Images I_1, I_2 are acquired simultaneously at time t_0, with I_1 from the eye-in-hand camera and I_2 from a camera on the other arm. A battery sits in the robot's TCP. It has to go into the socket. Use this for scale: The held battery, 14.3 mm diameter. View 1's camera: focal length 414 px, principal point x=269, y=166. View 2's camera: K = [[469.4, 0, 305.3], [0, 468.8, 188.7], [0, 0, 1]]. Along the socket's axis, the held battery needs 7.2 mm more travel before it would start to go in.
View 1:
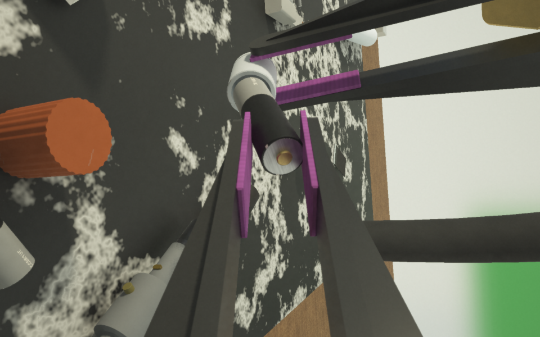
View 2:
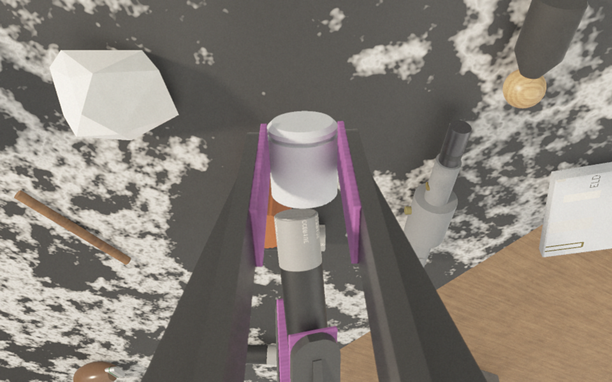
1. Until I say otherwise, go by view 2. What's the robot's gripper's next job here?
Tilt the battery's rear end 3 degrees left and 15 degrees away from the camera, pivoting on its leading end. Shift the battery 3.1 mm right and 1.0 mm away from the camera. Then push it straight in.
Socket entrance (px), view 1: x=251, y=93
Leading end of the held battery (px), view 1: x=250, y=93
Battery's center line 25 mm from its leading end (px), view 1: x=264, y=121
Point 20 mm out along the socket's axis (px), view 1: x=247, y=115
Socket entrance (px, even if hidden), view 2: x=304, y=192
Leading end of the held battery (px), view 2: x=295, y=213
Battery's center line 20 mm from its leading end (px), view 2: x=301, y=270
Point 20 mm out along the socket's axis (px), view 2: x=306, y=243
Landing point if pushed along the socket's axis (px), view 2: x=295, y=194
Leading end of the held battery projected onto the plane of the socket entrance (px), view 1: x=251, y=86
